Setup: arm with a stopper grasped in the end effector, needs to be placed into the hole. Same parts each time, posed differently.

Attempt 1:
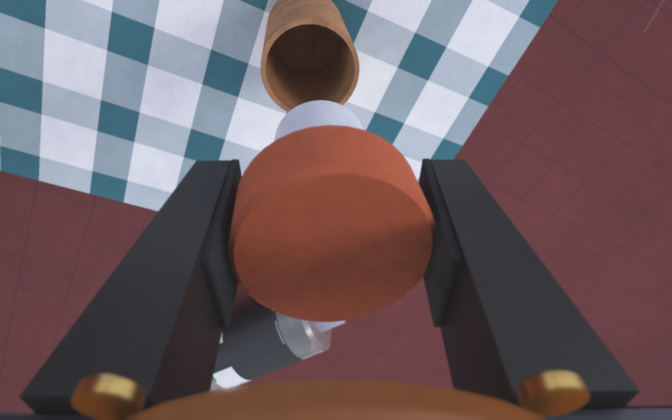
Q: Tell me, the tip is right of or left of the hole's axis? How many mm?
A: 0 mm

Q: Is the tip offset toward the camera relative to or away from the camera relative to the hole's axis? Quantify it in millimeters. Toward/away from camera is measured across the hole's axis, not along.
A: 8 mm away

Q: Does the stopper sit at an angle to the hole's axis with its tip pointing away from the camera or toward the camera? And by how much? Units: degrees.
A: 0°

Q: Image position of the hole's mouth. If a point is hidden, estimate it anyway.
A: [310, 71]

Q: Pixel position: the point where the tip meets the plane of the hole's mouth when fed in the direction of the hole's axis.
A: [314, 99]

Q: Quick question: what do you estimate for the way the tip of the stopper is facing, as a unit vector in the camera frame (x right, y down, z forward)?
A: [-0.09, -0.60, 0.80]

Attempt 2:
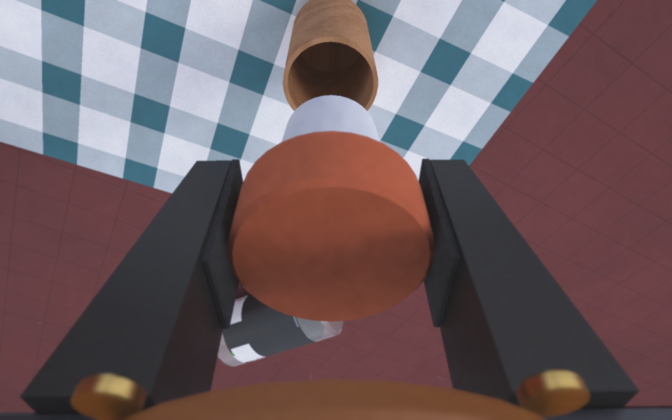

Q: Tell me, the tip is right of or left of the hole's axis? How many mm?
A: 0 mm

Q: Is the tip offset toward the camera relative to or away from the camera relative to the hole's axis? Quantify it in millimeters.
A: 0 mm

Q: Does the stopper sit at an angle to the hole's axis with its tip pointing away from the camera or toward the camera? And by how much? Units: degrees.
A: 0°

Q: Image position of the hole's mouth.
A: [330, 85]

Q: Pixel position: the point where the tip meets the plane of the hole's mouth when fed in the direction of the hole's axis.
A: [330, 85]

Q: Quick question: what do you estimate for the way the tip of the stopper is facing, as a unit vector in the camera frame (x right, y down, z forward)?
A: [-0.01, -0.65, 0.76]

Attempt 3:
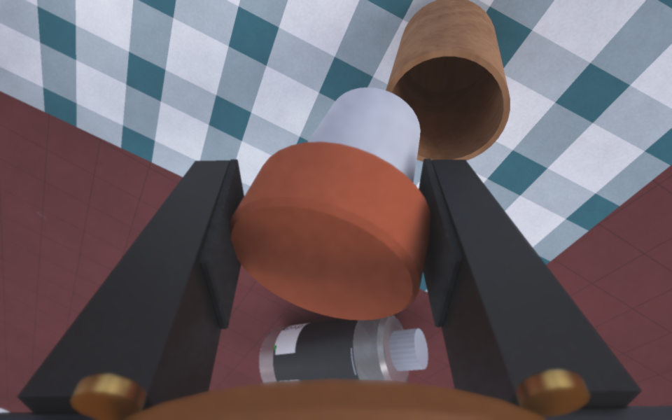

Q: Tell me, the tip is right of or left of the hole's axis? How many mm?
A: 15 mm left

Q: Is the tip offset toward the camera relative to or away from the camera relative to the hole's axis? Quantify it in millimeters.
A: 5 mm away

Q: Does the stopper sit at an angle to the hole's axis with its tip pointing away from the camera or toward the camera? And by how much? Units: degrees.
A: 10° toward

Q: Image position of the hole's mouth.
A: [443, 112]

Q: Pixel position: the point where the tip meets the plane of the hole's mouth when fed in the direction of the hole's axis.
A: [374, 123]

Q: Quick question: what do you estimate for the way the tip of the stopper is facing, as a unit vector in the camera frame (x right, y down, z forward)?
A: [0.29, -0.73, 0.62]
